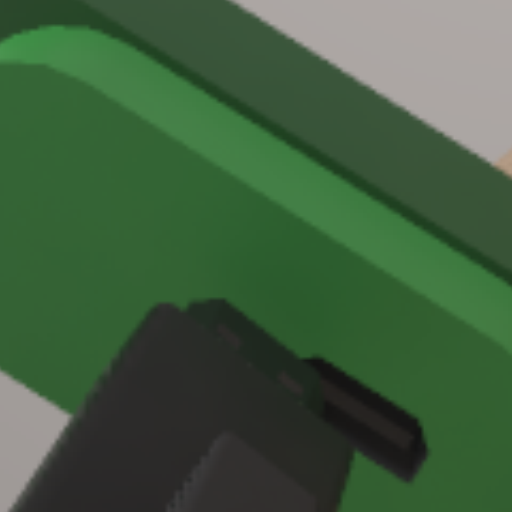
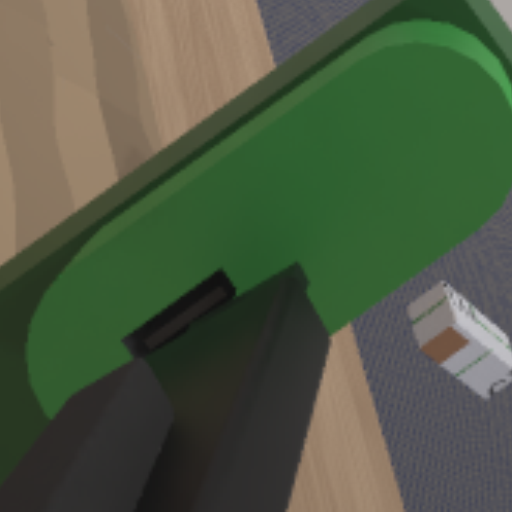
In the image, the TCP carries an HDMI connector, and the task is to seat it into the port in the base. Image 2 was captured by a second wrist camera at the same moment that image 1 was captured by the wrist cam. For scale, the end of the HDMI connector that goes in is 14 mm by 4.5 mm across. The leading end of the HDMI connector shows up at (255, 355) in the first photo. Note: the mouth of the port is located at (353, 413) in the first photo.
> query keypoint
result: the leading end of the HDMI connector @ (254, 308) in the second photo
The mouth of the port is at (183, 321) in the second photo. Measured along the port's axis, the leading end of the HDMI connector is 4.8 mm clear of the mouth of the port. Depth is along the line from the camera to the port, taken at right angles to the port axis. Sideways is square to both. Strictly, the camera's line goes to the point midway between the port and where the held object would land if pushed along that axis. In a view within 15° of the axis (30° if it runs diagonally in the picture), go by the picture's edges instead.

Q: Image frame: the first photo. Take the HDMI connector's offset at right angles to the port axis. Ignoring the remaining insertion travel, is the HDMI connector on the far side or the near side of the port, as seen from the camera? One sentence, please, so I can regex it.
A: It is on the near side.
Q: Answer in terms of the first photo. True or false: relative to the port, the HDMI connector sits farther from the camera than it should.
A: False
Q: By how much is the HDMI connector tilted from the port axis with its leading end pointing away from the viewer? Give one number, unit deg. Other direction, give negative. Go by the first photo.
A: 0
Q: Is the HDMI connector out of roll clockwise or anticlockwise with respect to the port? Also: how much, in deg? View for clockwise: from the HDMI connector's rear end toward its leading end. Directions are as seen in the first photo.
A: Clockwise, 6 degrees
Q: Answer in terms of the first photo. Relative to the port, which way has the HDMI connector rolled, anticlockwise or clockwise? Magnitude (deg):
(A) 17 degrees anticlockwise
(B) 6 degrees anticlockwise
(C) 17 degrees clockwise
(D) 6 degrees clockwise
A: D
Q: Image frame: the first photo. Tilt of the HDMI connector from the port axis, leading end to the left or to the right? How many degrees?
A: 0 degrees
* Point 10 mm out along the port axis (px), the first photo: (332, 482)
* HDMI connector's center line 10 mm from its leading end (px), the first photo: (223, 423)
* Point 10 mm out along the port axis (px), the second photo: (157, 370)
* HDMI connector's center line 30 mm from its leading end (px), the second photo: (177, 489)
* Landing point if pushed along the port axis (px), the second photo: (263, 287)
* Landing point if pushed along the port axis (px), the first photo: (268, 327)
